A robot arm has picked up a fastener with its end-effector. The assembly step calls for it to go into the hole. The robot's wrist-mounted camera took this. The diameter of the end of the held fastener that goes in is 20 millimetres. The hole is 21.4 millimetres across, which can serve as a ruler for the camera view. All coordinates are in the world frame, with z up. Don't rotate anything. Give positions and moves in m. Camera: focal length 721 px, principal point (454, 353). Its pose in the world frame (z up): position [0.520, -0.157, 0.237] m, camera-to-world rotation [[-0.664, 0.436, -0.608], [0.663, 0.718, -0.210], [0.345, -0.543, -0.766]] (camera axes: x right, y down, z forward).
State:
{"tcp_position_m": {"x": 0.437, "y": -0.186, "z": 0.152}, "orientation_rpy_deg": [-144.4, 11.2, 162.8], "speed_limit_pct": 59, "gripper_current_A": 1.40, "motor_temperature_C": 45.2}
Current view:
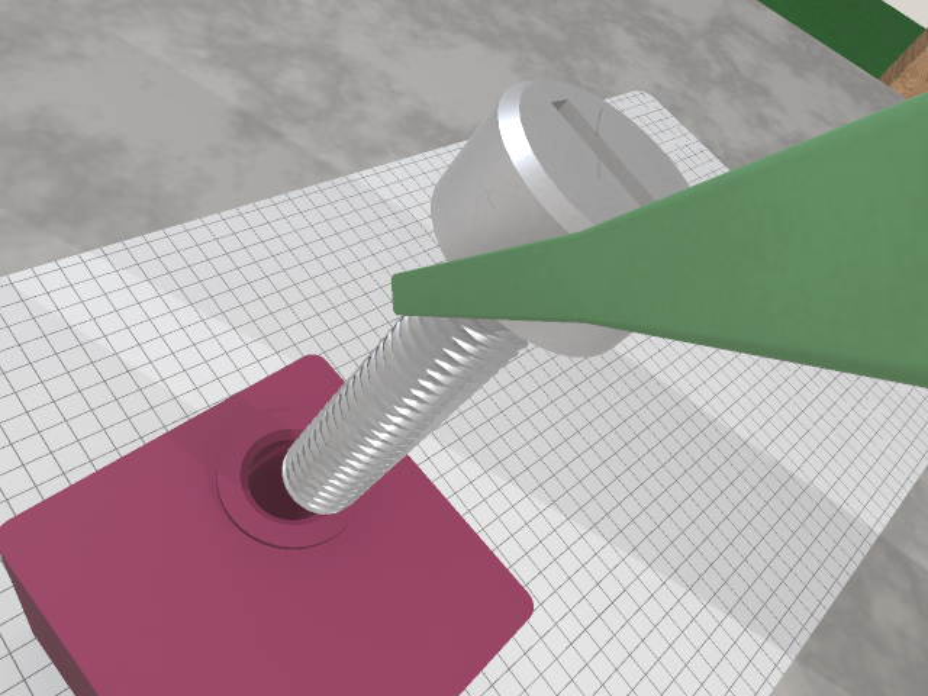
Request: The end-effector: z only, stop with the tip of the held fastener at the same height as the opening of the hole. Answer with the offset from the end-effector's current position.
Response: {"x": 0.000, "y": 0.000, "z": -0.007}

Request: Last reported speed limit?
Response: 59%
